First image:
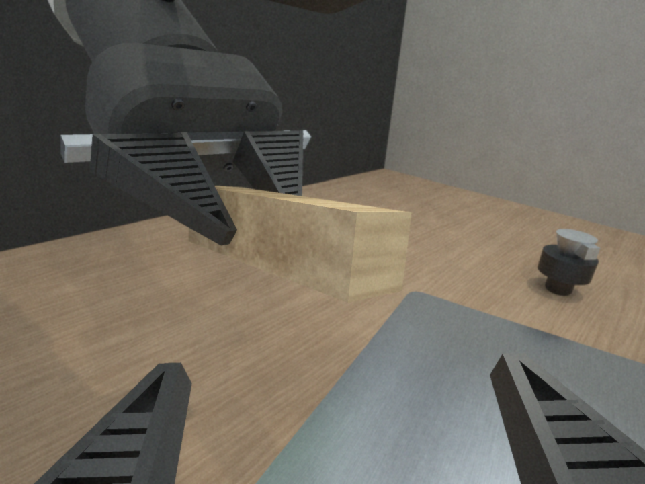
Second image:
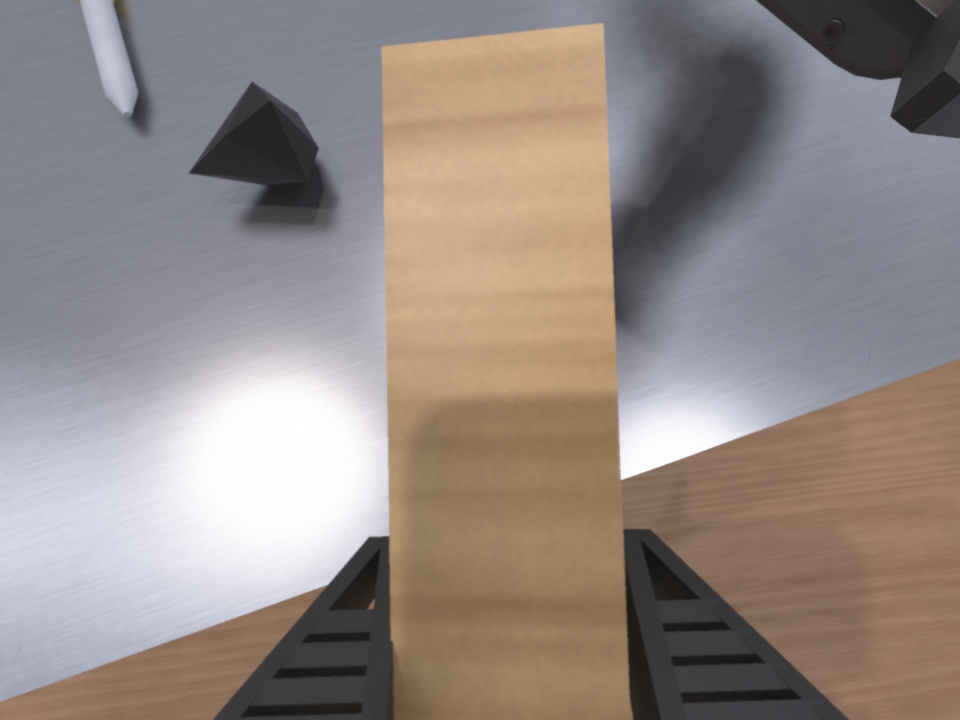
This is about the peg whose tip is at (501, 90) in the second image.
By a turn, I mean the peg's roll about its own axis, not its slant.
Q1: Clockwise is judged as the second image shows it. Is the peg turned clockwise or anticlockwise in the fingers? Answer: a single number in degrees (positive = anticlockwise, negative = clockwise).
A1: 9
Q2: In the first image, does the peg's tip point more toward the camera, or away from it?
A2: toward
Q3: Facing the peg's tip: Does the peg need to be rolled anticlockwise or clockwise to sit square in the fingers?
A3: anticlockwise
